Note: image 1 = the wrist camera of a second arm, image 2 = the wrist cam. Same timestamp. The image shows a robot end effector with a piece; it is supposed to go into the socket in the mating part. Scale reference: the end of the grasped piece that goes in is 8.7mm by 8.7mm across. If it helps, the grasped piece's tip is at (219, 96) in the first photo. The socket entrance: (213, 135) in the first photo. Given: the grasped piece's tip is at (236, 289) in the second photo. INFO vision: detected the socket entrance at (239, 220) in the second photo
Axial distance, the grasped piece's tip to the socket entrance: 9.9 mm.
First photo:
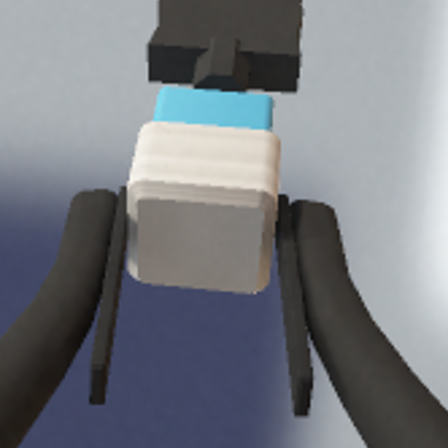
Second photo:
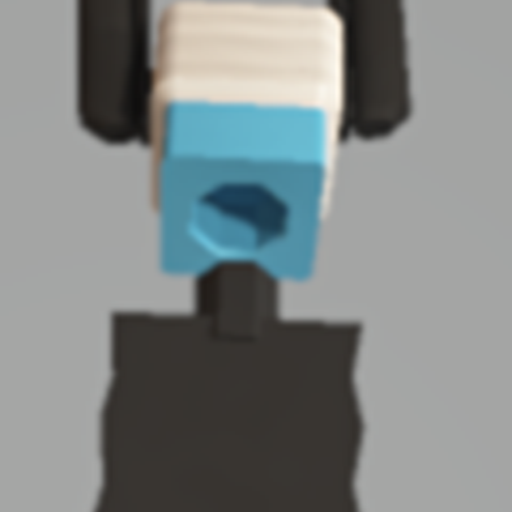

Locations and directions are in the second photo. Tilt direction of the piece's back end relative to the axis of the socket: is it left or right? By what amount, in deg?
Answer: 0°
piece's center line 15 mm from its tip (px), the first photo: (226, 43)
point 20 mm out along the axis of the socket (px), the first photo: (224, 59)
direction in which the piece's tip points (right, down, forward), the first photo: [-0.13, 0.68, -0.72]
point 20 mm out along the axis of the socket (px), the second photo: (233, 363)
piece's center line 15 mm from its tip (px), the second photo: (231, 401)
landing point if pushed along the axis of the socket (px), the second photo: (239, 220)
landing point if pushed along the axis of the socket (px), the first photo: (213, 135)
